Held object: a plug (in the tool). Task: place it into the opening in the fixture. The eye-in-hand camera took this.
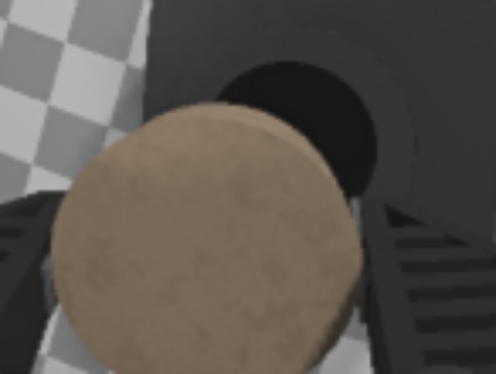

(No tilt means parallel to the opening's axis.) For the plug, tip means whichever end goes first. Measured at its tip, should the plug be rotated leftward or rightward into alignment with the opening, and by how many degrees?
Rightward, 8°

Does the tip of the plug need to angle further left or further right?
Further right

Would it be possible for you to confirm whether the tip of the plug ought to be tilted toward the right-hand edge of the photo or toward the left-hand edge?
It ought to be tilted toward the right-hand edge.

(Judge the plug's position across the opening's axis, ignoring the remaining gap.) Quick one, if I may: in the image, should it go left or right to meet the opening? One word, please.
right

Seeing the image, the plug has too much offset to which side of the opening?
The left

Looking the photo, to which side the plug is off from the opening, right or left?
Left
